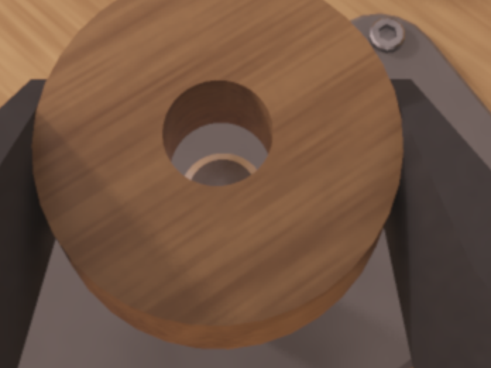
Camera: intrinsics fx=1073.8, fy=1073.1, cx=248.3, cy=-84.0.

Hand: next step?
It's lined up and straight, so slide it straight on.
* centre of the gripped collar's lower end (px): (220, 171)
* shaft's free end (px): (222, 192)
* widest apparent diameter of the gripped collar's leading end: 338 px
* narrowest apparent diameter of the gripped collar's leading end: 328 px
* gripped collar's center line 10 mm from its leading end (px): (217, 133)
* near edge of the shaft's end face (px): (224, 227)
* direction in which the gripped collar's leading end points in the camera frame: [0.00, 0.52, 0.85]
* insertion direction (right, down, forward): [0.00, 0.52, 0.85]
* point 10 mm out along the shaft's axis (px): (220, 159)
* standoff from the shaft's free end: 7.3 mm
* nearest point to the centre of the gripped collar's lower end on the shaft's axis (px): (220, 168)
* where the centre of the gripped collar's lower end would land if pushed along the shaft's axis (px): (222, 194)
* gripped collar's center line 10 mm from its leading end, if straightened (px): (217, 133)
